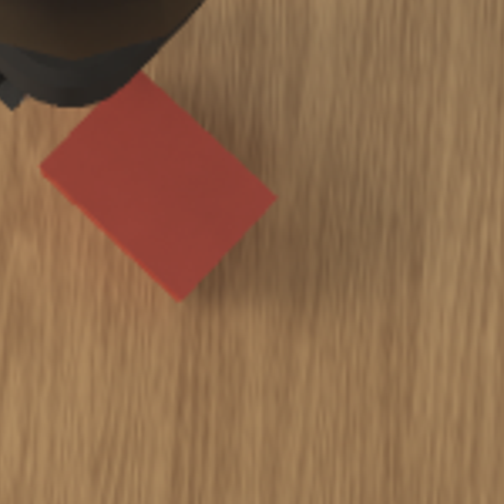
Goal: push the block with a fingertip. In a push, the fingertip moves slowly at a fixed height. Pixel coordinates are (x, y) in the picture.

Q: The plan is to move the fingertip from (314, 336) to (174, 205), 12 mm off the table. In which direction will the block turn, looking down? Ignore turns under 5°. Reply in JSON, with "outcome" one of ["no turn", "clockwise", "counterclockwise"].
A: {"outcome": "no turn"}
